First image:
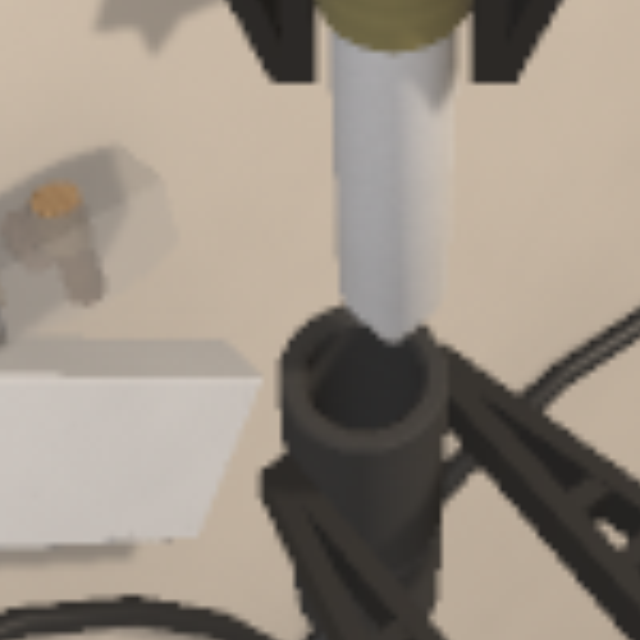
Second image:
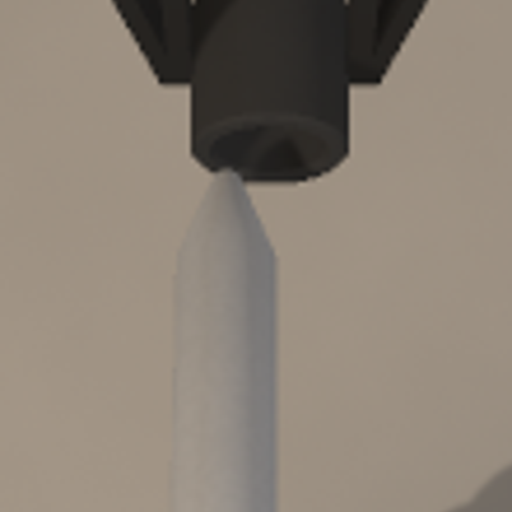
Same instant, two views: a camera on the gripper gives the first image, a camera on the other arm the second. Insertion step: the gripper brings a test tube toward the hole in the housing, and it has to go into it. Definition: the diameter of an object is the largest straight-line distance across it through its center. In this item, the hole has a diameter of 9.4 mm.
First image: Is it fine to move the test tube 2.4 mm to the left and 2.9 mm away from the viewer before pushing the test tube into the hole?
Not yet. That move goes the wrong way. Shift the test tube 2.4 mm to the left and 2.9 mm toward the viewer. Then push it straight in.
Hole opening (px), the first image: (363, 373)
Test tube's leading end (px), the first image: (392, 331)
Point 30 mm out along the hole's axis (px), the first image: (358, 156)
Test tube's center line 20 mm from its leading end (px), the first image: (393, 189)
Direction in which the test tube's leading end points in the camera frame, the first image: [0.00, 0.51, 0.86]
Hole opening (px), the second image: (269, 153)
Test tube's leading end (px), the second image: (227, 175)
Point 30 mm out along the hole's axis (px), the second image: (269, 499)
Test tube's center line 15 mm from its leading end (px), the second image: (225, 341)
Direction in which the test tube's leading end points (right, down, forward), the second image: [0.00, -0.92, 0.40]
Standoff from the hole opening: 1.7 mm
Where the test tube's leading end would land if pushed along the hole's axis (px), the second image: (227, 157)
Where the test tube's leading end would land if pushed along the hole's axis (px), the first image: (392, 341)
